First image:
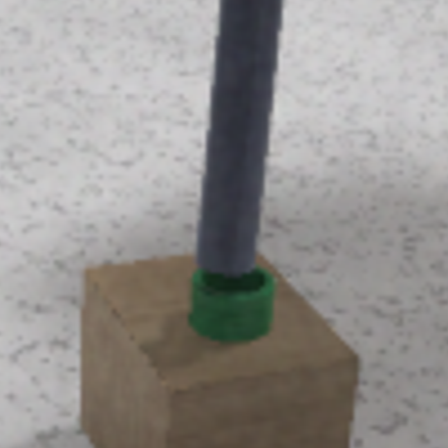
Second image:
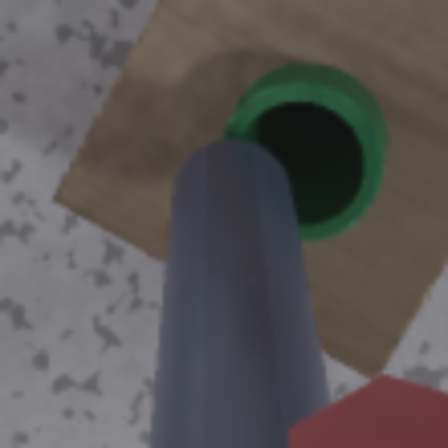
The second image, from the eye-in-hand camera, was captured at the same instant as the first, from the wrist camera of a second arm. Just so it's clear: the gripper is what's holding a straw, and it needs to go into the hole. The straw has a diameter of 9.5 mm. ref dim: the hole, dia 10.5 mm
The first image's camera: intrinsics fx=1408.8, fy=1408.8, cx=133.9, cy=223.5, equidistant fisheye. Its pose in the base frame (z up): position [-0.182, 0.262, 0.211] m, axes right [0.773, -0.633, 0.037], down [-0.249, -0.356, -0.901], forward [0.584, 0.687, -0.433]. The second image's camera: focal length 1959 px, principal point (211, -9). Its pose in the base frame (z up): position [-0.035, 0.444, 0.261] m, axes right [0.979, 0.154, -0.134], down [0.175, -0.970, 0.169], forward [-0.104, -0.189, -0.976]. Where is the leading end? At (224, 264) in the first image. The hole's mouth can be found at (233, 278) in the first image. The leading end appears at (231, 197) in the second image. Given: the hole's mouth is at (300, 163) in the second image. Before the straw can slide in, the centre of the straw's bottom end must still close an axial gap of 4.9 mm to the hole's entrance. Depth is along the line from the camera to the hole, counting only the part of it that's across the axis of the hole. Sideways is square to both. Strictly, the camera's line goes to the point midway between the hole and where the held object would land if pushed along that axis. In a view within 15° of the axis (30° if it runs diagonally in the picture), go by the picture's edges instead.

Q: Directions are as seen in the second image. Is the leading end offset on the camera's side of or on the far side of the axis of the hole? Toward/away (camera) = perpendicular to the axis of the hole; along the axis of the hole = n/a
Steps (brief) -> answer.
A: The second image: leading end at (231, 197), hole at (300, 163)
The first image: leading end at (224, 264), hole at (233, 278)
Let g be the gap along the axis, d the offset away from the second image's camera, and s the offset to the right in the second image
s ≈ -4.0 mm
In the second image it looks 4.4 mm out along the axis: 0.27 g + 0.96 d + 0.05 s = 4.4
In the first image it looks 2.0 mm out along the axis: 0.89 g - 0.39 d + 0.25 s = 2.0
Solving: g = 4.9 mm, d = 3.4 mm
Answer: far side

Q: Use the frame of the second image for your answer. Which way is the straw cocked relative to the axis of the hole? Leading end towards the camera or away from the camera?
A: away

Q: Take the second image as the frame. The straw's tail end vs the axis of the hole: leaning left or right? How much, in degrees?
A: 6° right

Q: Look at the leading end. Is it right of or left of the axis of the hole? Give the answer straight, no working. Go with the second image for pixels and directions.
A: left
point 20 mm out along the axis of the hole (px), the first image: (242, 162)
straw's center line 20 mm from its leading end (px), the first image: (237, 138)
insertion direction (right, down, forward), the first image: [-0.04, 0.90, 0.43]
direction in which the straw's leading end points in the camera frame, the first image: [-0.08, 0.95, 0.30]
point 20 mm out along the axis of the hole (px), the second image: (274, 235)
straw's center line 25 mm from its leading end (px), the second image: (235, 279)
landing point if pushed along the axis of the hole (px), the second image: (239, 181)
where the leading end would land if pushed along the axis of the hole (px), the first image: (222, 292)

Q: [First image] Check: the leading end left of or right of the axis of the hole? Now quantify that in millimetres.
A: 1.6 mm left

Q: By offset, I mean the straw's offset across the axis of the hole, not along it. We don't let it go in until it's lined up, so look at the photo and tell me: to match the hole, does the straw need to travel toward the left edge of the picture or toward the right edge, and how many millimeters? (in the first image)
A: Toward the right edge, 1.6 mm

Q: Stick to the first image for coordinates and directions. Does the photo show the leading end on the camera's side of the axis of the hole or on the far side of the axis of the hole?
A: camera's side

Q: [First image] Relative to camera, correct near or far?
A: Far
